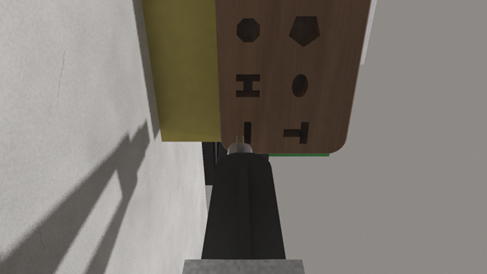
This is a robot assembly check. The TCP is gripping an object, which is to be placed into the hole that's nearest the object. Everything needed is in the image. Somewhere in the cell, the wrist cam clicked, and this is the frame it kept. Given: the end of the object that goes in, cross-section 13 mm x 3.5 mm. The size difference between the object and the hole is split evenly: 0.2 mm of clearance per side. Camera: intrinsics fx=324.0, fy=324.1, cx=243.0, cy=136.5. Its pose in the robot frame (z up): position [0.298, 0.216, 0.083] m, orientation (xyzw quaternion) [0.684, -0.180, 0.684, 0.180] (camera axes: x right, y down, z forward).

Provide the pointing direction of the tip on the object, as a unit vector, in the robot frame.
[1.00, 0.00, -0.04]
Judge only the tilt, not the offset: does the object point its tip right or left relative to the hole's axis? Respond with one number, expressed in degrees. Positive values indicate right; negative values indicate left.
-2
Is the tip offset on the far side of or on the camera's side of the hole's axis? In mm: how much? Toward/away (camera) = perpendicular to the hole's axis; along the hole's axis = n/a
Far side, 3.5 mm
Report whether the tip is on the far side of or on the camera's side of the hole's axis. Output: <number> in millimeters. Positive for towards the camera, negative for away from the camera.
-3.5
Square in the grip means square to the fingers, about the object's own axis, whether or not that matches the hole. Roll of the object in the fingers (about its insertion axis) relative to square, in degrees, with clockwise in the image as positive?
9°
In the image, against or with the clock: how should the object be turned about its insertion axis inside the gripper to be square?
against the clock
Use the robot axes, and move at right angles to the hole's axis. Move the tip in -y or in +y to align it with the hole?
+y
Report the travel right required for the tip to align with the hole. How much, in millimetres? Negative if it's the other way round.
4.8
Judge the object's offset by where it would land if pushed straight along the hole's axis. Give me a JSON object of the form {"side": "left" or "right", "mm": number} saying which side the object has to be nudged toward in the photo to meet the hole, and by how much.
{"side": "right", "mm": 4.8}
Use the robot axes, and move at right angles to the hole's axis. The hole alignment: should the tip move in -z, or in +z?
+z
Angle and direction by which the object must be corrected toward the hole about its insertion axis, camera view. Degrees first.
9° counterclockwise
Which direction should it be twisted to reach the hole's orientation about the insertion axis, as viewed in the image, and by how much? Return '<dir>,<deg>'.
counterclockwise,9
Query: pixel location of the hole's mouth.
[247, 133]
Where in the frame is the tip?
[238, 145]
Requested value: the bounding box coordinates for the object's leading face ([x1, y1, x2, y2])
[233, 134, 243, 155]
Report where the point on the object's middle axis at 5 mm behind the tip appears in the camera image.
[238, 150]
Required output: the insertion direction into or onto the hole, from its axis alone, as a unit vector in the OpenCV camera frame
[0.00, -0.49, 0.87]
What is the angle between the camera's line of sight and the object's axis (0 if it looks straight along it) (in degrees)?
31°
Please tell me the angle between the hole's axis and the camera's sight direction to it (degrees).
29°
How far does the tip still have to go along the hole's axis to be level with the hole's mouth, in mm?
7.0 mm
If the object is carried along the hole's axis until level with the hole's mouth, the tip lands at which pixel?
[238, 138]
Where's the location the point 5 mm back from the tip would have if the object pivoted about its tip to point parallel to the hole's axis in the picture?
[238, 150]
